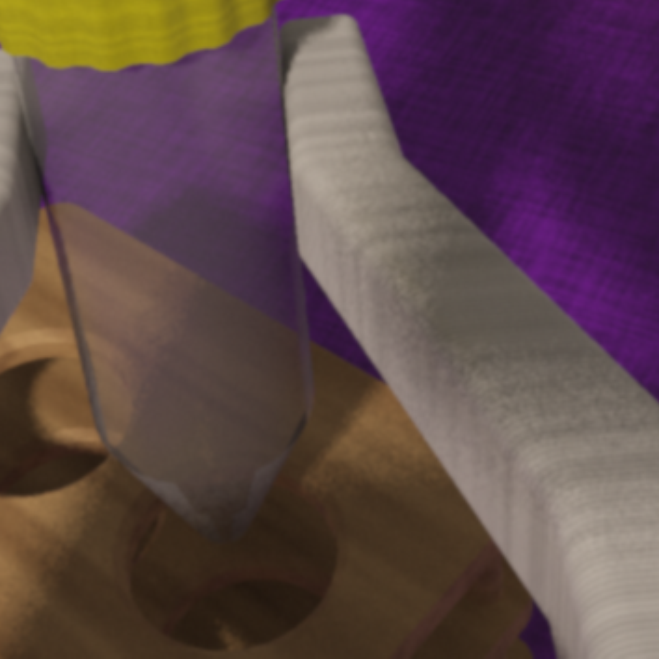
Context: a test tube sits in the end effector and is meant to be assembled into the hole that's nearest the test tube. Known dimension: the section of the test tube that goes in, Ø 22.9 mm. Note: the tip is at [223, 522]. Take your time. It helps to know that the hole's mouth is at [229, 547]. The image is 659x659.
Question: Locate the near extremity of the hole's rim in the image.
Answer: [251, 640]

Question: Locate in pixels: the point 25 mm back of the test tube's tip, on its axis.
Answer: [198, 366]

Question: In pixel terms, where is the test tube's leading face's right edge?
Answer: [248, 516]

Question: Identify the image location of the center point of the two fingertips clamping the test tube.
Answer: [160, 88]

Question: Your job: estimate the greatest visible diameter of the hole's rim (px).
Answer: 215

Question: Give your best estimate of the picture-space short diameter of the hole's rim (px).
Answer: 181

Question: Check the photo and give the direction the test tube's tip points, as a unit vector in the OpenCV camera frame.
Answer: [0.12, 0.79, 0.60]

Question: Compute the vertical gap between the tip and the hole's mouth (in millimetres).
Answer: 5.1

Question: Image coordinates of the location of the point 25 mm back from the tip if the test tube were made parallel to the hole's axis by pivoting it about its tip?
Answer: [189, 374]

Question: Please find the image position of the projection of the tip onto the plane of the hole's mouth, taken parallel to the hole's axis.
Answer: [229, 549]

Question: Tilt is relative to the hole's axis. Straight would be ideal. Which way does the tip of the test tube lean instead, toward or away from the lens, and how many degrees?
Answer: Toward the lens, 2°

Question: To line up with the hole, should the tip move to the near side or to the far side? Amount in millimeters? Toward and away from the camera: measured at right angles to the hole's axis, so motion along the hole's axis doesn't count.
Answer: 0.3 mm to the far side

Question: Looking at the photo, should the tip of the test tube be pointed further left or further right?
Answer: It should be pointed further right.

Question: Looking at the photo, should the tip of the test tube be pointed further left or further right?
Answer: It should be pointed further right.
